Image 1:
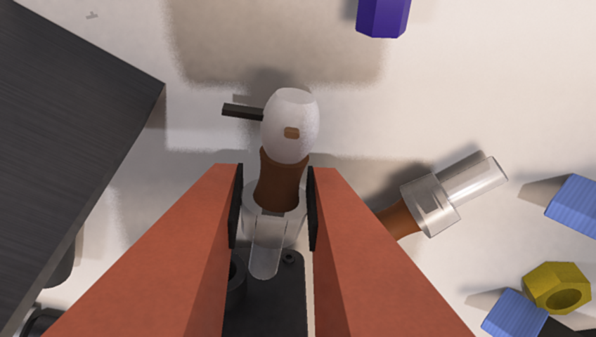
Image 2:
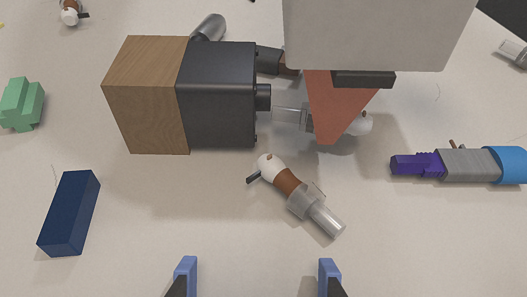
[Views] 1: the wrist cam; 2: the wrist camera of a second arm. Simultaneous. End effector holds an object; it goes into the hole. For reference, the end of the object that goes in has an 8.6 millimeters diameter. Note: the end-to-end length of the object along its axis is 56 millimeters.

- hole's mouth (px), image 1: (219, 270)
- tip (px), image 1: (262, 268)
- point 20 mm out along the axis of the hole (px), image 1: (215, 220)
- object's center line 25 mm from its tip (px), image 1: (275, 203)
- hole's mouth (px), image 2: (270, 97)
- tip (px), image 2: (271, 112)
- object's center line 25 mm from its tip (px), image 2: (315, 118)
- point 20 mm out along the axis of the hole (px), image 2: (304, 98)
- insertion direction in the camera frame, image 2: [-1.00, -0.02, 0.00]
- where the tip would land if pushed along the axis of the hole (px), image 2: (270, 112)
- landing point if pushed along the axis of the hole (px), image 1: (262, 270)
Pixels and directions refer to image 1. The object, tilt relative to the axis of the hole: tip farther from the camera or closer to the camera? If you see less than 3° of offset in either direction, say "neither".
neither
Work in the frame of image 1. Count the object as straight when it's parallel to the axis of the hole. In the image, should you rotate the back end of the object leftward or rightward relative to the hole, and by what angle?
Leftward, 7°
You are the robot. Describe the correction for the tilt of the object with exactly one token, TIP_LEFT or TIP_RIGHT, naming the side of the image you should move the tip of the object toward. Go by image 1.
TIP_RIGHT
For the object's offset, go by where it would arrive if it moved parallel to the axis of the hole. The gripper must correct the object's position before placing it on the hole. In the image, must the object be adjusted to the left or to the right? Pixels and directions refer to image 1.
To the left
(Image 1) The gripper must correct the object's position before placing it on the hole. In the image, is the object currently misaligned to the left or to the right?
To the right
